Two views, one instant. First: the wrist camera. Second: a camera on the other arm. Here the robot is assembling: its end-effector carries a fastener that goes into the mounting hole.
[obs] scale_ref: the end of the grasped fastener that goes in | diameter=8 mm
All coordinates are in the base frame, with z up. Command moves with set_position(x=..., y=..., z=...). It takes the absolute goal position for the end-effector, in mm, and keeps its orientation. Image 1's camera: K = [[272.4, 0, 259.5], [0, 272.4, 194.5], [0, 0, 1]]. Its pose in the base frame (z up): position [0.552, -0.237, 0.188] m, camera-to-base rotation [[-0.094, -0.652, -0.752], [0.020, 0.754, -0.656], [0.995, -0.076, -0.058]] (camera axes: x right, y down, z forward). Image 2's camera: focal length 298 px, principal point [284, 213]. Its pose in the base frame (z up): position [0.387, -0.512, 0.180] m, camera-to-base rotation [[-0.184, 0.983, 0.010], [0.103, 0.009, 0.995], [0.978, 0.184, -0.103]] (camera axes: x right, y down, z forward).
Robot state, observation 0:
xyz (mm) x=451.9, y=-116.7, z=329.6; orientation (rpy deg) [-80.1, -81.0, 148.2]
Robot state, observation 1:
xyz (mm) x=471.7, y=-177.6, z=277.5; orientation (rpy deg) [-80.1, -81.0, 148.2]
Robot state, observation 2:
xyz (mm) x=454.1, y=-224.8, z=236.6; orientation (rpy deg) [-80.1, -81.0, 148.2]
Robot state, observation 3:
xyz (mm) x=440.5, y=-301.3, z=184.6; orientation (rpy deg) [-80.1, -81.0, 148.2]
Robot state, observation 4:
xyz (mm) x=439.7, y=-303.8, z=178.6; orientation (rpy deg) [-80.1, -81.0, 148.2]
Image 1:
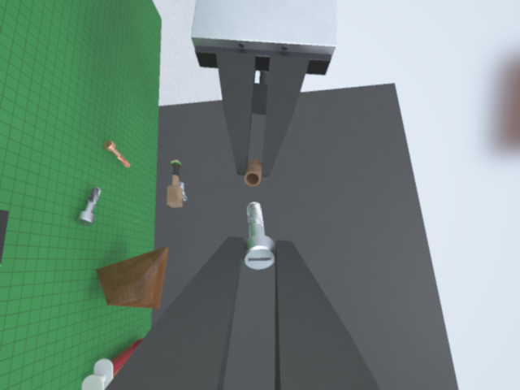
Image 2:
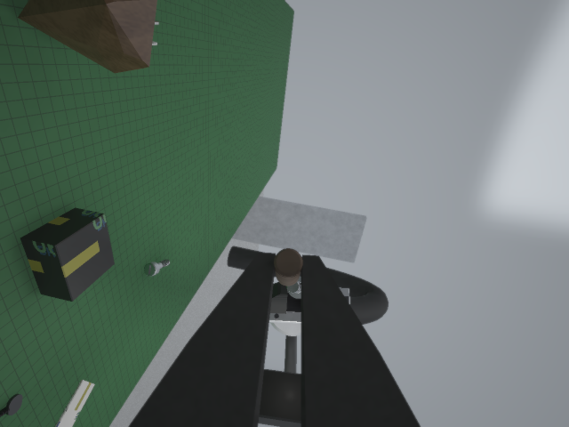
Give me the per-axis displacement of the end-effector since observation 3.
x=-0.8, y=-2.5, z=-6.0
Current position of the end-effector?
x=439.7, y=-303.8, z=178.6
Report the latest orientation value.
[-80.1, -81.0, 148.2]
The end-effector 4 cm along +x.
set_position(x=479.7, y=-303.8, z=178.6)
